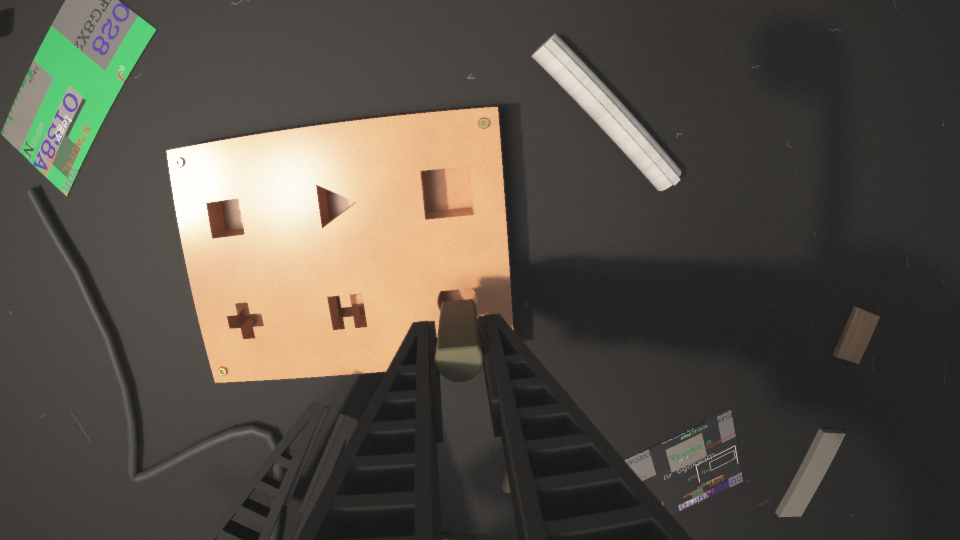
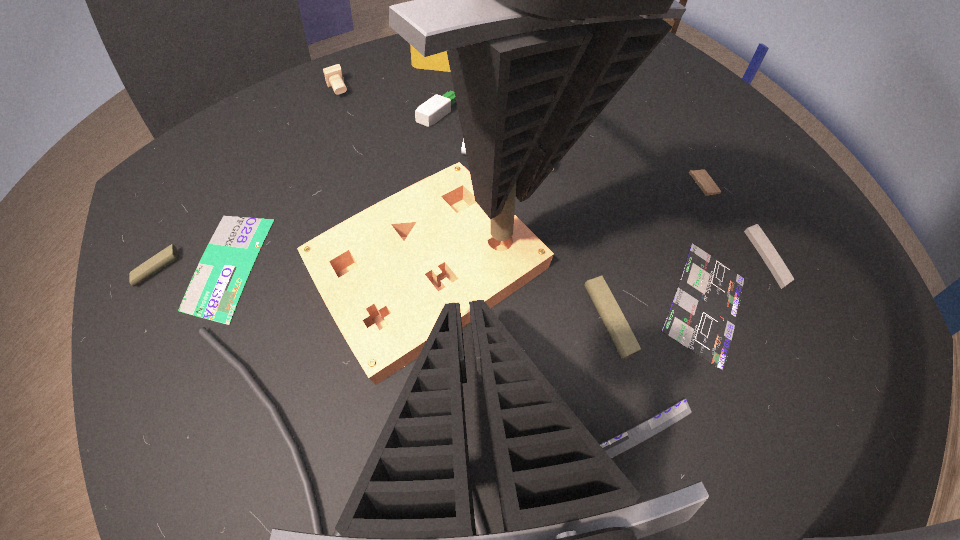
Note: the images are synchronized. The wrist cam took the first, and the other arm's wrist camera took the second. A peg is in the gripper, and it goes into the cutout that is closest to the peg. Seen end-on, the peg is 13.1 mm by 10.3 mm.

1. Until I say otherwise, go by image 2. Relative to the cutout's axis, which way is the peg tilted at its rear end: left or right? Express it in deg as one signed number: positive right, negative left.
-5
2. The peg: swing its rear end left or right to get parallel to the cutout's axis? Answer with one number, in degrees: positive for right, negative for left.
5
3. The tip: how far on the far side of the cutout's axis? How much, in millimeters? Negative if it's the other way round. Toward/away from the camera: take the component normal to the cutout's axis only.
0
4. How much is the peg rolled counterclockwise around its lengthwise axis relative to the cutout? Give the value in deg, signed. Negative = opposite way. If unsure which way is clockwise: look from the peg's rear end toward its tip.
0
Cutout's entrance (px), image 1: (457, 301)
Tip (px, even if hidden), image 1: (458, 309)
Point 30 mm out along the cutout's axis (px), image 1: (461, 332)
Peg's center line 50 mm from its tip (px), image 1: (459, 358)
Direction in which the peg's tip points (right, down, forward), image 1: [-0.04, -0.20, 0.98]
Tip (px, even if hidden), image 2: (501, 232)
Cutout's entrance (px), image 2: (500, 240)
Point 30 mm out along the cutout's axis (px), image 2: (505, 207)
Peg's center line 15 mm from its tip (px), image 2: (502, 215)
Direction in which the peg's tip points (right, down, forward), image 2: [0.03, 0.55, 0.83]
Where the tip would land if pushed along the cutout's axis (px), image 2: (500, 240)
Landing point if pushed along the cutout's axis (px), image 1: (457, 302)
